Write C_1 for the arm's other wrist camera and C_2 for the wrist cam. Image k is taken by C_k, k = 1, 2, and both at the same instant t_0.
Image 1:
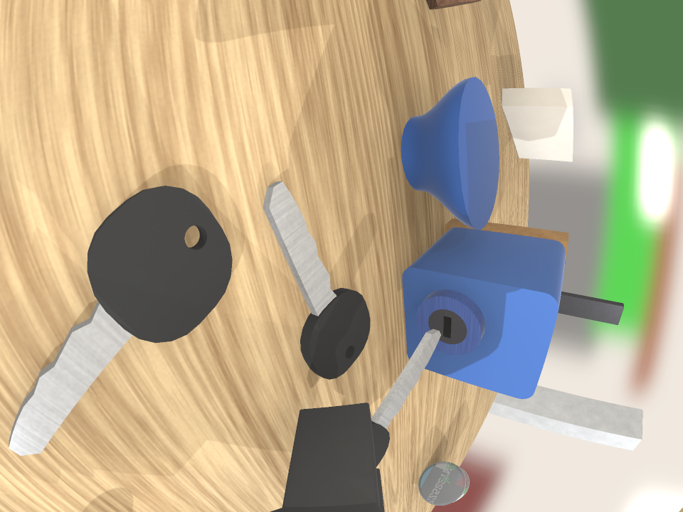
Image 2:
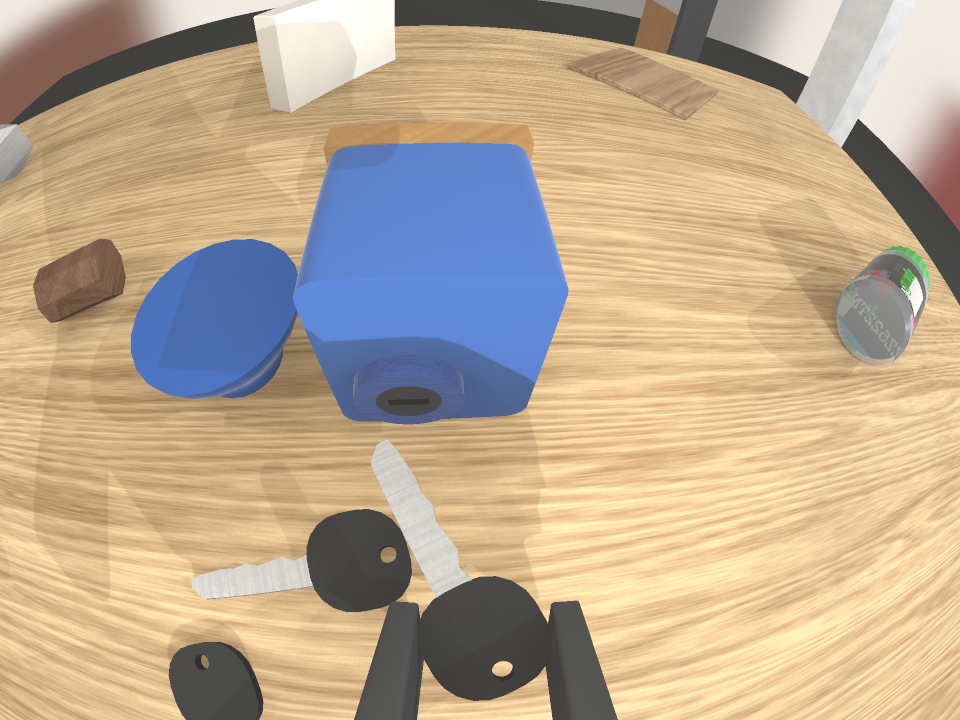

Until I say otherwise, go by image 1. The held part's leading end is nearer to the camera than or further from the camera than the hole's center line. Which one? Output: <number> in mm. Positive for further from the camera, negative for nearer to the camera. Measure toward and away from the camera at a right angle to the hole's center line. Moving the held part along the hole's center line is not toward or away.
-5.0

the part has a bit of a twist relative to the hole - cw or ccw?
ccw

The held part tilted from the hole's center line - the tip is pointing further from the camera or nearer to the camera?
Nearer
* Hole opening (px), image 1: [447, 327]
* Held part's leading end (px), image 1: [437, 331]
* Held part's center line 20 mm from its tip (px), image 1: [402, 390]
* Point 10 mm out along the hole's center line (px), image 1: [434, 346]
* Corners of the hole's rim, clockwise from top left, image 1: [443, 315], [451, 317], [450, 338], [443, 336]
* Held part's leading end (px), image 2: [383, 442]
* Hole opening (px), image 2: [408, 402]
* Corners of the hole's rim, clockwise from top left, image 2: [387, 399], [429, 398], [429, 404], [389, 405]
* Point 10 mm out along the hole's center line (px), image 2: [409, 446]
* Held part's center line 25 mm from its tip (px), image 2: [439, 557]
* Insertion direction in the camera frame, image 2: [-0.09, -0.85, 0.52]
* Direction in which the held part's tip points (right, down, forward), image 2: [-0.47, -0.80, 0.37]
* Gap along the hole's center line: 9.2 mm
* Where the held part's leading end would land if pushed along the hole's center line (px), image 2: [383, 401]
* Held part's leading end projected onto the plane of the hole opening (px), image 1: [449, 314]
